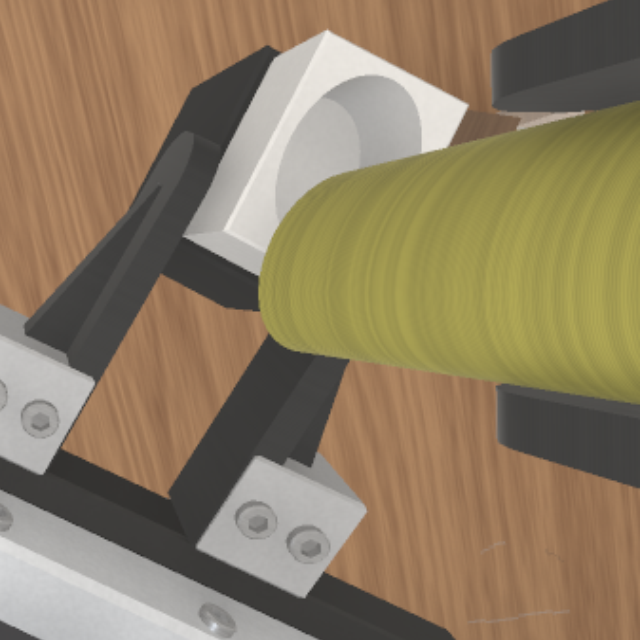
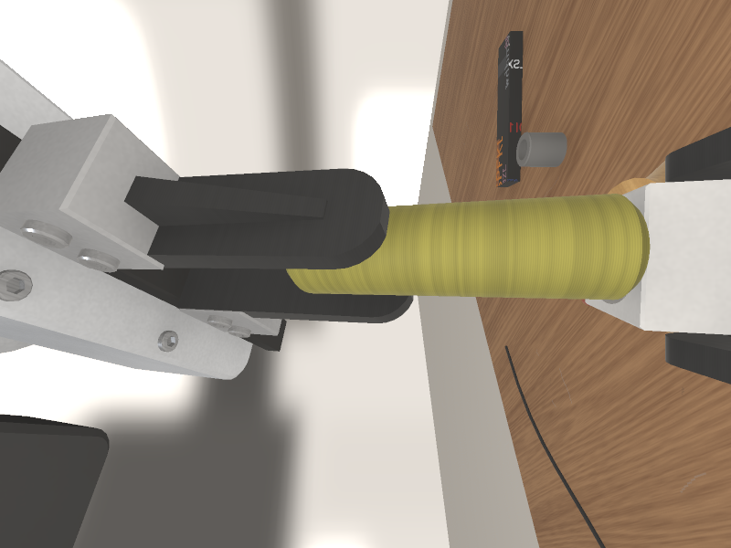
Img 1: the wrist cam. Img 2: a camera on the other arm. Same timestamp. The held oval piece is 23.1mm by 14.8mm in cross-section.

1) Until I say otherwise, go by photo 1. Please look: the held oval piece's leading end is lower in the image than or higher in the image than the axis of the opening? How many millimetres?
11 mm lower
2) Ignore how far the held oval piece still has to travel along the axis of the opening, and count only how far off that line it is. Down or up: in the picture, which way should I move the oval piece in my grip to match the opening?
up
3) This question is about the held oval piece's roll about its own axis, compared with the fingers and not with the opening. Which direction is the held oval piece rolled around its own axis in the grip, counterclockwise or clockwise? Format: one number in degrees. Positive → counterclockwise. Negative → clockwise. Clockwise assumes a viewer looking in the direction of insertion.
-30
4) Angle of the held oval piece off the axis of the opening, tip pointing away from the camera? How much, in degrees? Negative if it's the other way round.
0
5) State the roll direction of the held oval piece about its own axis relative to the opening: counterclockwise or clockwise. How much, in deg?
3 degrees clockwise
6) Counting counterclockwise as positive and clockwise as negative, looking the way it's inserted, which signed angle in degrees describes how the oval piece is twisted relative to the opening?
-3°
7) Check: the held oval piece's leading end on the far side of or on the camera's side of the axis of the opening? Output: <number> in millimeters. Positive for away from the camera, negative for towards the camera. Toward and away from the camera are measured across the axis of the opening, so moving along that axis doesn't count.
-6
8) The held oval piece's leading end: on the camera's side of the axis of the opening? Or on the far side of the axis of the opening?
Camera's side
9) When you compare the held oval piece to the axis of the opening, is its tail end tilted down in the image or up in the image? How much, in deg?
1 degree up
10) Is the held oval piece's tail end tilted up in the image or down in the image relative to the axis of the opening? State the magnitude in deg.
1 degree up
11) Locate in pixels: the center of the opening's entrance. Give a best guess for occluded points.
[348, 167]
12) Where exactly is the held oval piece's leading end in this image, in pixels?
[325, 261]
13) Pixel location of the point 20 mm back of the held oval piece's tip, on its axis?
[450, 254]
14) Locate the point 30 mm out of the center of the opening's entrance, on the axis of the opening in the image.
[570, 118]
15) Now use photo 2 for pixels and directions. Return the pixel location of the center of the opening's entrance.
[608, 256]
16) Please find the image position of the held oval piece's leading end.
[618, 246]
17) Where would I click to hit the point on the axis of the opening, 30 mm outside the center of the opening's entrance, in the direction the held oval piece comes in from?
[432, 256]
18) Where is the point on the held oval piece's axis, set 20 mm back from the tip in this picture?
[471, 249]
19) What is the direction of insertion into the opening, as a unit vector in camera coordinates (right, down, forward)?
[0.96, 0.02, -0.29]
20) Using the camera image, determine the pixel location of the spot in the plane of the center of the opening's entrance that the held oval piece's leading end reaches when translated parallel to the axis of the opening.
[638, 246]
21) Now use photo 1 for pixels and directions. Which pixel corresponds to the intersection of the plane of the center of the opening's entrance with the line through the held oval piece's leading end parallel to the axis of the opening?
[313, 261]
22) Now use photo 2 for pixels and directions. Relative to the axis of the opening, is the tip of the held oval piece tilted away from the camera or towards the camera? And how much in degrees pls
1 degree towards
